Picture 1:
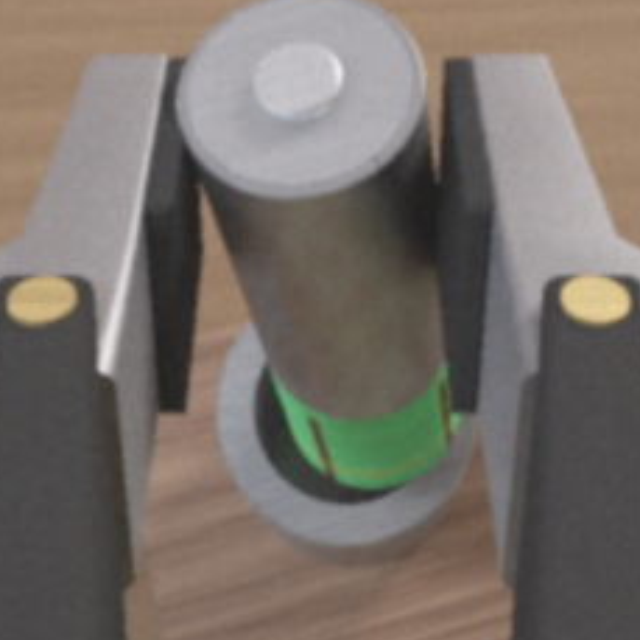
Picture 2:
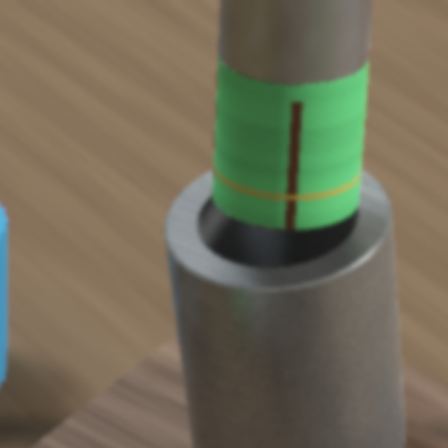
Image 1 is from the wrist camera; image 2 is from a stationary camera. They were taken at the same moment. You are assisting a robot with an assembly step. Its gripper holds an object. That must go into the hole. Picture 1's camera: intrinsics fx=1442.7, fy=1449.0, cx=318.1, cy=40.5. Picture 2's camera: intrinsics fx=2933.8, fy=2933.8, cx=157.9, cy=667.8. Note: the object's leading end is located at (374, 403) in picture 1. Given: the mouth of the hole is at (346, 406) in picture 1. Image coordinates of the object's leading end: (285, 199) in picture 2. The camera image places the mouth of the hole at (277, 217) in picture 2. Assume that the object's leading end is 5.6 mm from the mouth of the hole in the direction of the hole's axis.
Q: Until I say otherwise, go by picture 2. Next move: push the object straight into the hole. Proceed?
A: Not yet. Swing the object's rear end 8° left and 11° closer to the camera, pivoting on its leading end. Move the object 1.4 mm left and 3.3 mm farther from the camera. Then push it straight in.

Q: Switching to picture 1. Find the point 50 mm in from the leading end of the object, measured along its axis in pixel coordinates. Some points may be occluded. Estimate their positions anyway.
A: (327, 203)

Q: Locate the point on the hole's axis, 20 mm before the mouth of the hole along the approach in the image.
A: (344, 378)

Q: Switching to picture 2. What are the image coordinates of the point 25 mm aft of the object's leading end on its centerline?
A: (294, 33)

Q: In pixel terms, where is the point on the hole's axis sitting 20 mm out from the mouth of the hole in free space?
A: (266, 103)

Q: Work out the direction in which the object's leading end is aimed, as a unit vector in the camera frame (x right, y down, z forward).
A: [-0.03, 0.83, 0.56]

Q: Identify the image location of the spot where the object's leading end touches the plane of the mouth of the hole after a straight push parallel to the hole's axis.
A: (288, 230)

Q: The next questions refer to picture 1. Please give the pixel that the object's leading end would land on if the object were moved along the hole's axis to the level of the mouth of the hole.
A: (374, 411)
